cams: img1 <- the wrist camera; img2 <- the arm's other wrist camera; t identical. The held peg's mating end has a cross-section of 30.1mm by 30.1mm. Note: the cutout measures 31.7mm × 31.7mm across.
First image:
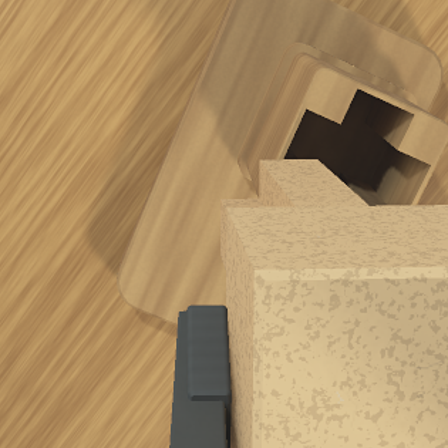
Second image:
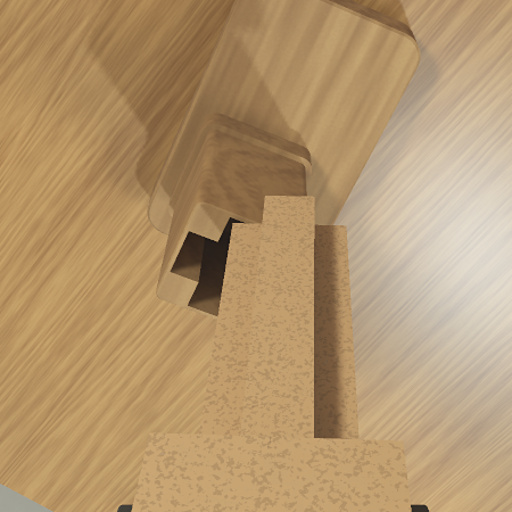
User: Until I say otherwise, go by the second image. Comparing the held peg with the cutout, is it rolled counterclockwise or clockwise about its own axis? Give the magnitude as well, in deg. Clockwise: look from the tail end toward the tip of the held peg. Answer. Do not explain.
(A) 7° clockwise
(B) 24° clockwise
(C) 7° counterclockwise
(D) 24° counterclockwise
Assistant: D

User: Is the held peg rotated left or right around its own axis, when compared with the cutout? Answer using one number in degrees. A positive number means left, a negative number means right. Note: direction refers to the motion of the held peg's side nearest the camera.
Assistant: +24

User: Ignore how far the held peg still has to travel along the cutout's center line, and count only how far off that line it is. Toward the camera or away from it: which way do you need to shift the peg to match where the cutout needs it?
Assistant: Away

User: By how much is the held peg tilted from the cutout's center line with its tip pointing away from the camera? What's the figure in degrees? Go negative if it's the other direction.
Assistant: -1

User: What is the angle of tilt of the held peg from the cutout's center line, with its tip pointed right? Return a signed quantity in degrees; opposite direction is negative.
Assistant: +2

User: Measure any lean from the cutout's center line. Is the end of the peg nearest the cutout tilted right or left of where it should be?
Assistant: right

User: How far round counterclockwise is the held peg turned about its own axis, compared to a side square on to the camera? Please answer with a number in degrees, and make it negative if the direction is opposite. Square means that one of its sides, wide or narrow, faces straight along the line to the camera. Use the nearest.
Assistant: +2

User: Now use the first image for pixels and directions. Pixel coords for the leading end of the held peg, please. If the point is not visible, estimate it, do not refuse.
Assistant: [286, 225]

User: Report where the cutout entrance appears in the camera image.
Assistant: [355, 166]

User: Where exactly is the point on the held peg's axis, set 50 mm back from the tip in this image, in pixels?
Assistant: [322, 279]

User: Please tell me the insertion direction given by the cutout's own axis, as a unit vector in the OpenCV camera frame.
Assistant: [-0.05, -0.34, 0.94]

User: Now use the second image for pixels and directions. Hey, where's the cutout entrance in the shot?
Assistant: [231, 271]

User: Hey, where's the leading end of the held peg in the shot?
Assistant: [289, 242]

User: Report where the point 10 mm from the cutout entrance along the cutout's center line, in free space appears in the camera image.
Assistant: [230, 292]

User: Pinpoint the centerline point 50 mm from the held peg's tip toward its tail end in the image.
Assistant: [283, 368]

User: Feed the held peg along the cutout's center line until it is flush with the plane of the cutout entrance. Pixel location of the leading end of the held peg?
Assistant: [289, 232]

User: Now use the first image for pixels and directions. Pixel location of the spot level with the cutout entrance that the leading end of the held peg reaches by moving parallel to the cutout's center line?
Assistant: [284, 220]
